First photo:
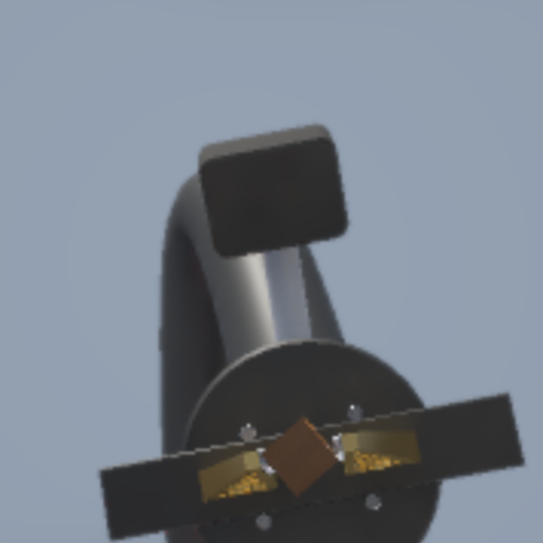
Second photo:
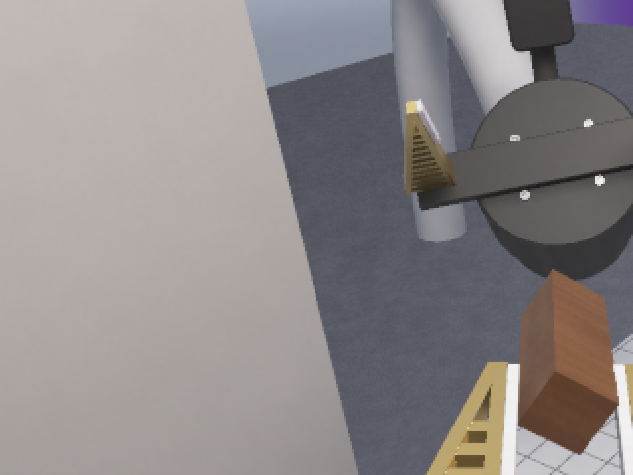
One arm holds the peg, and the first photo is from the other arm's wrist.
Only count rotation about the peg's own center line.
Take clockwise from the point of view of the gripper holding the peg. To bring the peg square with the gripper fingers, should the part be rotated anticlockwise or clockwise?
anticlockwise

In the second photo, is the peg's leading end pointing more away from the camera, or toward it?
away

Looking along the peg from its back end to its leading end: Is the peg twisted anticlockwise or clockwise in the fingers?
clockwise

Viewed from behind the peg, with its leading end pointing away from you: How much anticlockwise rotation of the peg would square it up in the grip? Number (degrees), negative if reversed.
30

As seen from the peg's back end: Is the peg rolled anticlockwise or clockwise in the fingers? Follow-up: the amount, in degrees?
clockwise, 30°
